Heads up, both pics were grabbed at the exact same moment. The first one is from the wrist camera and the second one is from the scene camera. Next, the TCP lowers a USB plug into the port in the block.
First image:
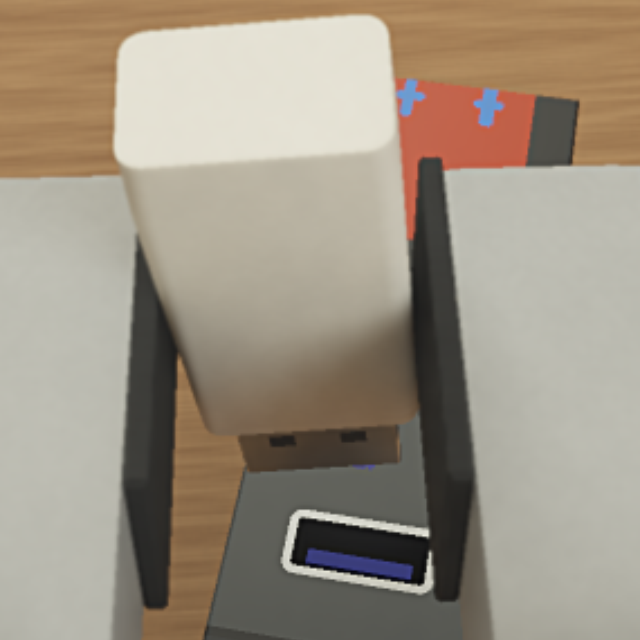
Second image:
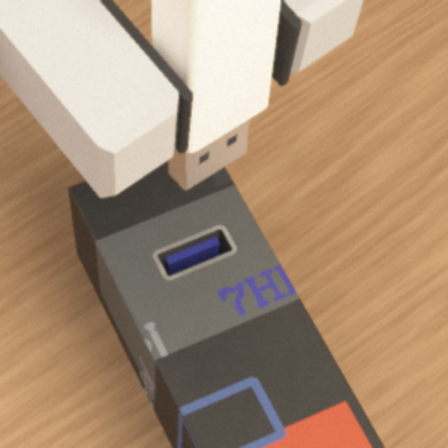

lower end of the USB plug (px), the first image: (323,442)
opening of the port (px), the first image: (360,551)
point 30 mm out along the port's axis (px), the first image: (356,385)
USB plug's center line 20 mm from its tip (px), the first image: (299,321)
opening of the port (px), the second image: (194,252)
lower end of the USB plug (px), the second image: (207,163)
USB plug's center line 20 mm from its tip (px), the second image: (212,74)
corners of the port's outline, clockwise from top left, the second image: (156,254), (221,228), (233,250), (168,277)
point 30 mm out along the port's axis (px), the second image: (199,155)
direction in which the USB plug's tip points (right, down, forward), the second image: [0.02, 0.48, 0.88]
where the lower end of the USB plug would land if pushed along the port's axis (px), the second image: (202,238)
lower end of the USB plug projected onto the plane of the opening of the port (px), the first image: (331,566)

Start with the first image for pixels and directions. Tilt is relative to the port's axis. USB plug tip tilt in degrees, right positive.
3

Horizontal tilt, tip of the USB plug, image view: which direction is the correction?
Left

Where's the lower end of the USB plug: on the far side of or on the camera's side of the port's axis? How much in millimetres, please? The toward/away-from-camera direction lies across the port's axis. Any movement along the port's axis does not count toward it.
1.4 mm to the camera's side

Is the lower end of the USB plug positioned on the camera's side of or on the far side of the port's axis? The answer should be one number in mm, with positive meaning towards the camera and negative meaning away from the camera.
1.4

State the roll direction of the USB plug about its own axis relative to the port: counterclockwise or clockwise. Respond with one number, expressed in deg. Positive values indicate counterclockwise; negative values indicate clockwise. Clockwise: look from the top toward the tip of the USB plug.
12

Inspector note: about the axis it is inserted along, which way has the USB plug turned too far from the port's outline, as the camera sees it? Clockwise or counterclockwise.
counterclockwise

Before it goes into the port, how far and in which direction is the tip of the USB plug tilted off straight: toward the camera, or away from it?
4° away from the camera

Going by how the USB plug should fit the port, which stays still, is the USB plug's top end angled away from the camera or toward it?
The top end is angled 4 degrees toward the camera.

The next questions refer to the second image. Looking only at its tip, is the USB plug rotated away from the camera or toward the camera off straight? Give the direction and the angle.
Toward the camera, 5°

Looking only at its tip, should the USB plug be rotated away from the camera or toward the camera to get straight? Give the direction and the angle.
Away from the camera, 5°
